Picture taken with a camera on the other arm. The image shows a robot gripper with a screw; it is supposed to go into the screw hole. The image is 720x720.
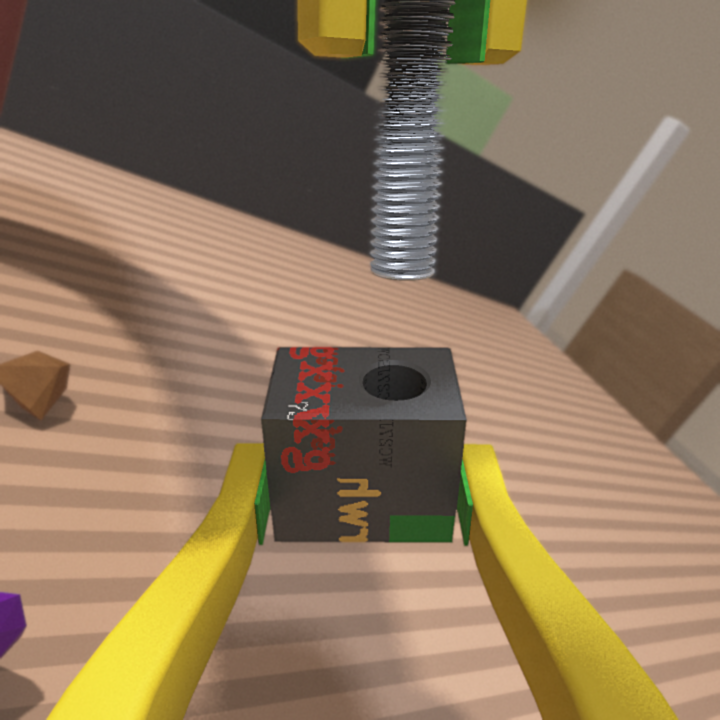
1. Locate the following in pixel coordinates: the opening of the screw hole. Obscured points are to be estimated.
[394, 379]
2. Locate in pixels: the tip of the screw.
[401, 272]
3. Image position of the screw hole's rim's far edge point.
[395, 362]
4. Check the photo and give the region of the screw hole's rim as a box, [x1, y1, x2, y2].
[362, 362, 427, 398]
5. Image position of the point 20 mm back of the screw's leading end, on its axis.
[408, 156]
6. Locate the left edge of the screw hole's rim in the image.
[362, 378]
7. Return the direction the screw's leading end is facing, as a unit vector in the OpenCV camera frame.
[-0.03, 0.92, 0.39]
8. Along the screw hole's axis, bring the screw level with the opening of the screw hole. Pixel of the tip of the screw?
[397, 385]
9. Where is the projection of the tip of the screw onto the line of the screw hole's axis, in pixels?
[398, 267]
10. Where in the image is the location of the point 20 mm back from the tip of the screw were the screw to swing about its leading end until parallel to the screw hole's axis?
[406, 159]
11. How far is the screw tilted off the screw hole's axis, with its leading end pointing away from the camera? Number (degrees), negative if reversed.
-10.1
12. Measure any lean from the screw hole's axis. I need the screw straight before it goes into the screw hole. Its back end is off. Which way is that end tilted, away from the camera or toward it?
Away from the camera.
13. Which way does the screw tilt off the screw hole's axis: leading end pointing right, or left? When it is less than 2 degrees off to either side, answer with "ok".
ok
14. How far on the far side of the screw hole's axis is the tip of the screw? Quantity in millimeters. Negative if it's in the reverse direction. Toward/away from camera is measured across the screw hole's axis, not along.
-2.3
